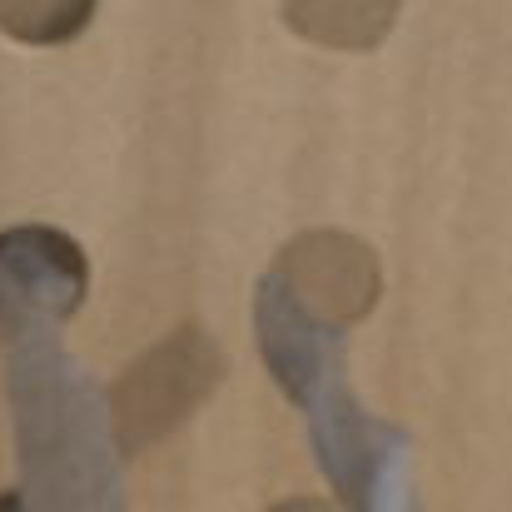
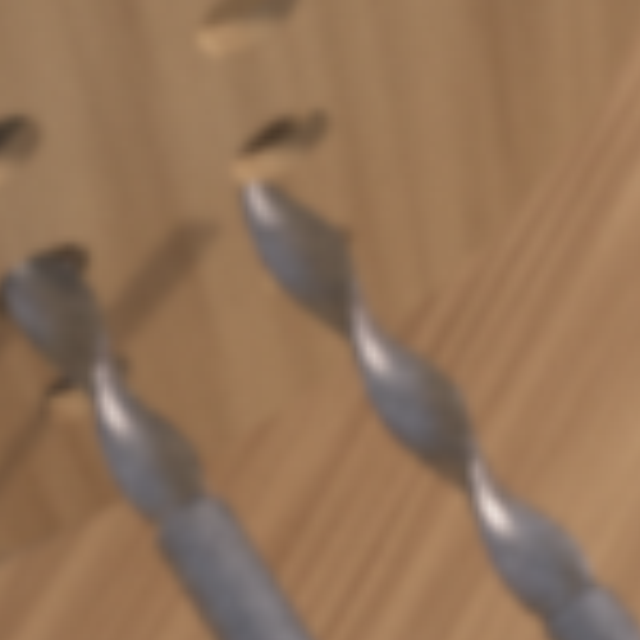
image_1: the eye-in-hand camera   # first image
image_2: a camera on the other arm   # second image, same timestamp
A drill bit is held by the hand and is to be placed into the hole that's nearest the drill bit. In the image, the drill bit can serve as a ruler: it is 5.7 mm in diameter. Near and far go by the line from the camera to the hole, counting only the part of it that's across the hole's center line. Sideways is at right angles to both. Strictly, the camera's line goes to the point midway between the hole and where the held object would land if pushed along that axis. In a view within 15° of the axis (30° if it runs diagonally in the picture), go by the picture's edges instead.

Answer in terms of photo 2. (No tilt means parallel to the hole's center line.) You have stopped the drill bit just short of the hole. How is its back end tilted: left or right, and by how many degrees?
Right, 3.2°
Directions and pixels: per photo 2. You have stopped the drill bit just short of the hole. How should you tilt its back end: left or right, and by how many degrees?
Left, 3.2°
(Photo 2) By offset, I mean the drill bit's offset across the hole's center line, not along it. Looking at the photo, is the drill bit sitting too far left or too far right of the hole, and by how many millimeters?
Too far left, 3.2 mm
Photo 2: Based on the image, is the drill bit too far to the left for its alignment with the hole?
Yes
